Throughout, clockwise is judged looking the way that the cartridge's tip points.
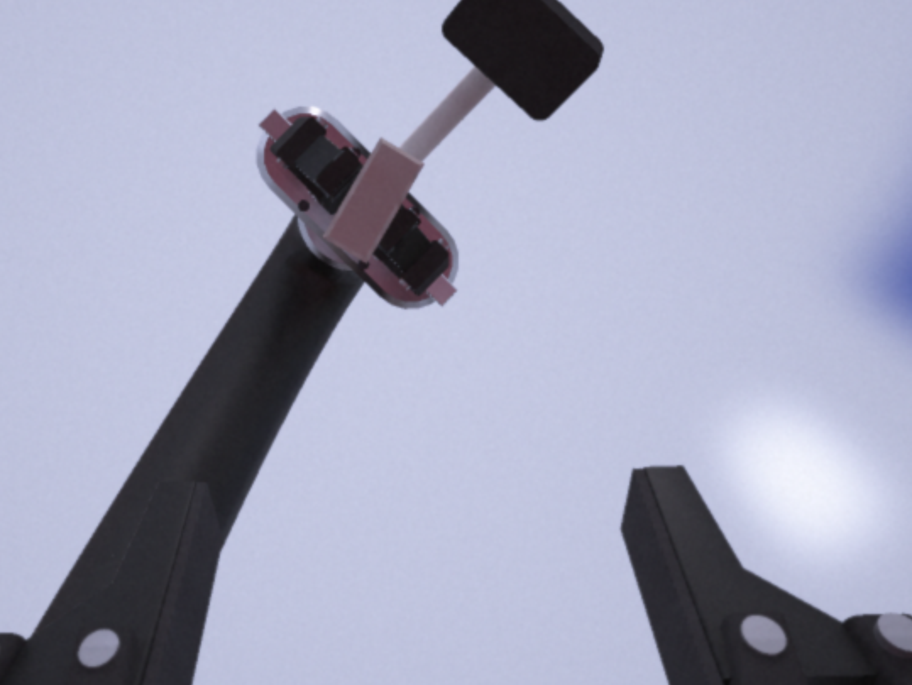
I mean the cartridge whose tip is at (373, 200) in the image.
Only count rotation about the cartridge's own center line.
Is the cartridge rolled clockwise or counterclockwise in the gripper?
clockwise
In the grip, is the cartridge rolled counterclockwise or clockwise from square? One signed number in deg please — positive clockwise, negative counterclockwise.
14.2
